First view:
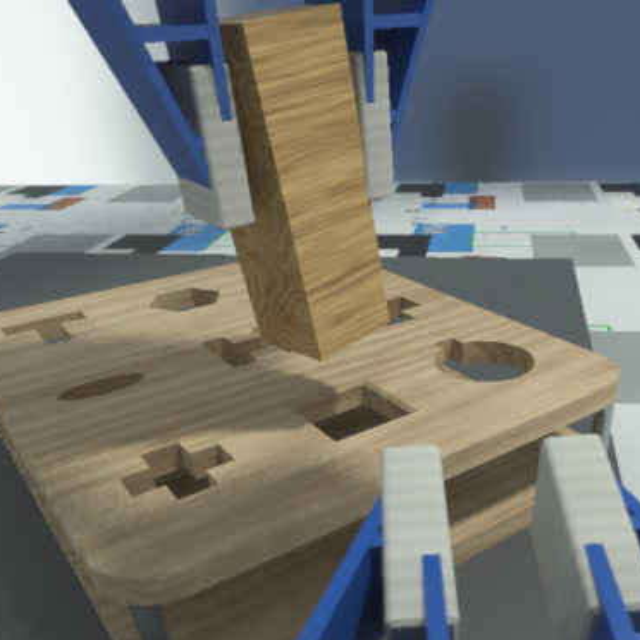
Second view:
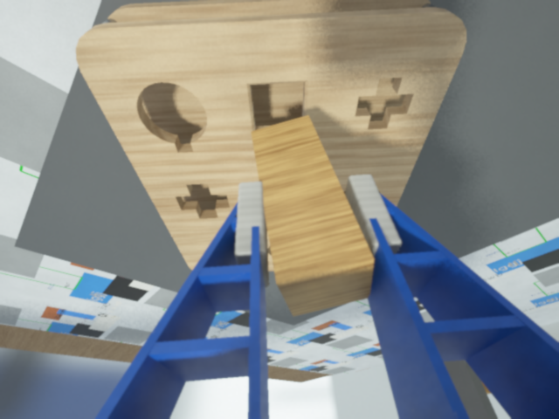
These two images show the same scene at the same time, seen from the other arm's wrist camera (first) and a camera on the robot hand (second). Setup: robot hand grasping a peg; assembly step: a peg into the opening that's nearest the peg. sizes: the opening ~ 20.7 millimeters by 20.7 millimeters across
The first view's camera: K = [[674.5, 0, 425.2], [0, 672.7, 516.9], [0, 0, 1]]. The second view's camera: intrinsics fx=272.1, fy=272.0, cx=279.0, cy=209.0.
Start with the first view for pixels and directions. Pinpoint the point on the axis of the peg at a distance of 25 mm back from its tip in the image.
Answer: (299, 214)
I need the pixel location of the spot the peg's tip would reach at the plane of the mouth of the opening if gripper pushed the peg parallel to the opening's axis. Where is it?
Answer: (333, 402)
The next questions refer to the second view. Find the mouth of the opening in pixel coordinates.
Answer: (278, 110)
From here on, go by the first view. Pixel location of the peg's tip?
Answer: (325, 331)
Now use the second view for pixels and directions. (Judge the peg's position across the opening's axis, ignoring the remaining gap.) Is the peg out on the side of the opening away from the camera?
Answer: Yes
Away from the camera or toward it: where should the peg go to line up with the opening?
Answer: Toward it
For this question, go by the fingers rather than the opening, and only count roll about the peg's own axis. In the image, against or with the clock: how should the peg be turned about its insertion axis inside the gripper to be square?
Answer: with the clock
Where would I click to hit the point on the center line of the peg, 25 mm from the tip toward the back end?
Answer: (299, 194)
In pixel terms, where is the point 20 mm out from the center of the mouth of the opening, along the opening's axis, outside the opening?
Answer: (280, 139)
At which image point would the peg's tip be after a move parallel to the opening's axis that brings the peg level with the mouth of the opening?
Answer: (282, 122)
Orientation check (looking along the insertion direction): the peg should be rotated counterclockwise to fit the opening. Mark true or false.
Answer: False
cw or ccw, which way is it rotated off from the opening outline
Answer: ccw
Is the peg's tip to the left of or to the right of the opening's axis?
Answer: right
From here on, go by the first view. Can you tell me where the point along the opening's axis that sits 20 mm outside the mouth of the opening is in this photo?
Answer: (343, 325)
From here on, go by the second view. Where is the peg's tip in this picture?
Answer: (285, 147)
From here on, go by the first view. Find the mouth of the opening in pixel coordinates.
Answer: (350, 407)
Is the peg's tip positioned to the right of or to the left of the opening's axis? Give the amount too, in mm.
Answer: left, 4 mm
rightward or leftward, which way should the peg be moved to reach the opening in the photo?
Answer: rightward
